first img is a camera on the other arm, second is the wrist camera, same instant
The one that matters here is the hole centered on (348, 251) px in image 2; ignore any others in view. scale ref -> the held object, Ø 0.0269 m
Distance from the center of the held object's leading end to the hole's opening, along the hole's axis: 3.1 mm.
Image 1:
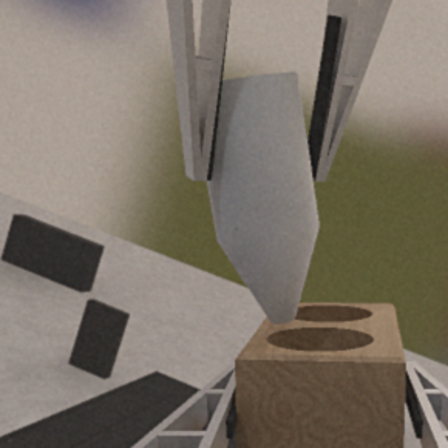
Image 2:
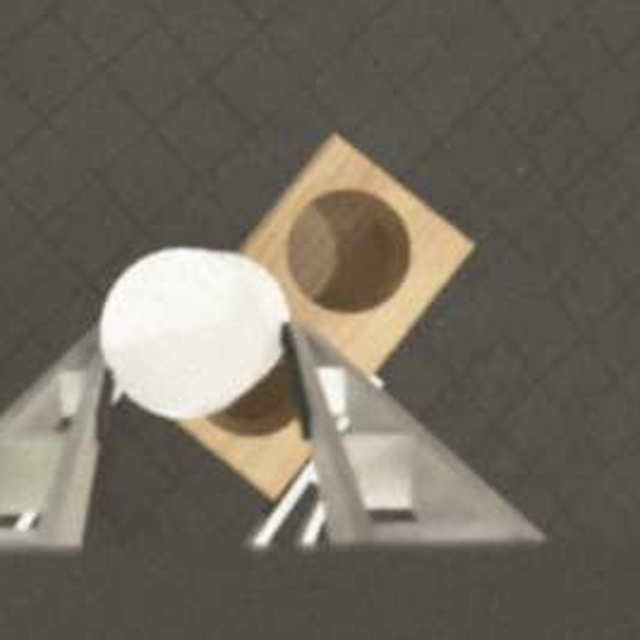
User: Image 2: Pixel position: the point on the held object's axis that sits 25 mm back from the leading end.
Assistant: [219, 321]
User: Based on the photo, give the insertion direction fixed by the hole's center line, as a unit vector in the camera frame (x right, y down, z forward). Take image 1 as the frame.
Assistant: [0.00, 0.99, 0.16]
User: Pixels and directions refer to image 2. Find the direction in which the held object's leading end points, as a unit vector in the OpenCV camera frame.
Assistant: [0.17, 0.06, 0.98]
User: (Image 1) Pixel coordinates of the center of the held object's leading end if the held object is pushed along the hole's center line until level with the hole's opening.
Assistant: [282, 331]
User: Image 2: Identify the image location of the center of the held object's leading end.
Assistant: [236, 315]
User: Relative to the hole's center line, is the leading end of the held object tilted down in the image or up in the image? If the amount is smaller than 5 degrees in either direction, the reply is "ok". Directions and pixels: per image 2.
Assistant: ok
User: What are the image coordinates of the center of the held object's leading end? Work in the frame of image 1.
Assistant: [282, 320]
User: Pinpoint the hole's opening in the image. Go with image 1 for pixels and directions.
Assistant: [327, 313]
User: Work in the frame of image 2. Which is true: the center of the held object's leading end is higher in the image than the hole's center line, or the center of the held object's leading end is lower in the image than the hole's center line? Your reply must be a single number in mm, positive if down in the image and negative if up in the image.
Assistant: 14
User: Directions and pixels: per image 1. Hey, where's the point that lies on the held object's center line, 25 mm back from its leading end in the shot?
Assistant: [268, 229]
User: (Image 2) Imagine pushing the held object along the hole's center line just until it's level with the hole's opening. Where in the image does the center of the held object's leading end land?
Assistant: [236, 315]
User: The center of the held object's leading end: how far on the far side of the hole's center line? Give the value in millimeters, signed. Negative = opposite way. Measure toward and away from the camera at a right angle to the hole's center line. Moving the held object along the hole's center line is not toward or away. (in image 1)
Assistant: -26
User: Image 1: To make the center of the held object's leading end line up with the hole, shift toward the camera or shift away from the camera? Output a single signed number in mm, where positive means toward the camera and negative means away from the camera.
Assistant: -26
